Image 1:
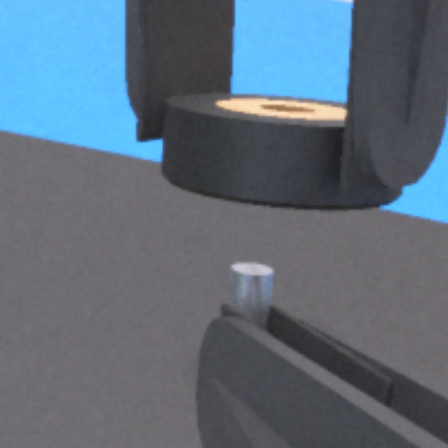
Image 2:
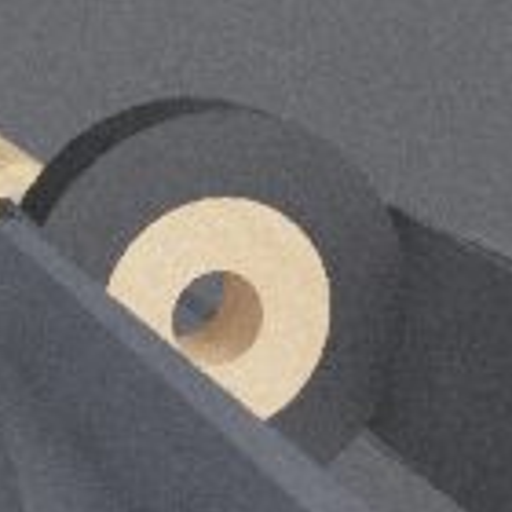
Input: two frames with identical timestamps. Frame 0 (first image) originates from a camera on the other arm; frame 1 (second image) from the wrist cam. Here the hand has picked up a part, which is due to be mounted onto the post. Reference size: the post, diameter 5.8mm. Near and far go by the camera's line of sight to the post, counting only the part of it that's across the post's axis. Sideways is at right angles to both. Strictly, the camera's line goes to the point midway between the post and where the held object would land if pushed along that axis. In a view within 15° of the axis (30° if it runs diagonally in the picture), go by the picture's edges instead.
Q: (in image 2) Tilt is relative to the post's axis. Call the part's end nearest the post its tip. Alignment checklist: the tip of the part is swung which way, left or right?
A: right
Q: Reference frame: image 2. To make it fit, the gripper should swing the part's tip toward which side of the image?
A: Left
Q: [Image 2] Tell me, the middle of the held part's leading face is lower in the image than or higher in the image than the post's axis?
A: Higher
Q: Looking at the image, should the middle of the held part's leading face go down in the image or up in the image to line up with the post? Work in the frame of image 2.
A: Down
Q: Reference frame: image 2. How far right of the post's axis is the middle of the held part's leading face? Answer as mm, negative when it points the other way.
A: 1
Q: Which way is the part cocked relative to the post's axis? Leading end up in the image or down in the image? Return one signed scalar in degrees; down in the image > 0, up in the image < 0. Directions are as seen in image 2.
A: 1
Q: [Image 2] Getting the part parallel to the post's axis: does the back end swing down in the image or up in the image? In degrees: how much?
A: Down, 1°
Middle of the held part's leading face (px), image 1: (281, 185)
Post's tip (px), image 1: (252, 269)
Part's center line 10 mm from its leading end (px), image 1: (287, 112)
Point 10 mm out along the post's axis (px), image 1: (259, 196)
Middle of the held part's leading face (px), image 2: (181, 291)
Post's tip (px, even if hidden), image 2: (135, 308)
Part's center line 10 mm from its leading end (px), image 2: (215, 317)
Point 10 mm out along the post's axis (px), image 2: (168, 335)
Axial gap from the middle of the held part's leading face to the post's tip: 11 mm
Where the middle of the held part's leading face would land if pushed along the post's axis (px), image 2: (143, 262)
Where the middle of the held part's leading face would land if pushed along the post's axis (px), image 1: (273, 264)
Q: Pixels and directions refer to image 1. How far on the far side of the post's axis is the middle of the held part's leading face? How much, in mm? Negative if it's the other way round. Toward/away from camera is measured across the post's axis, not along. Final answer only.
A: 3
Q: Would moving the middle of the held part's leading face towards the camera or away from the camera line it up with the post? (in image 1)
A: Towards
